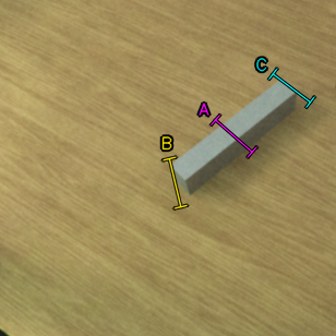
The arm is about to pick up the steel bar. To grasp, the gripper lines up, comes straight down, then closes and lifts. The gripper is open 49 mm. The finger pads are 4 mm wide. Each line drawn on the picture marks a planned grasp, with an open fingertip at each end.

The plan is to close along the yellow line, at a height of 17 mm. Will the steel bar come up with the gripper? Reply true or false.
false
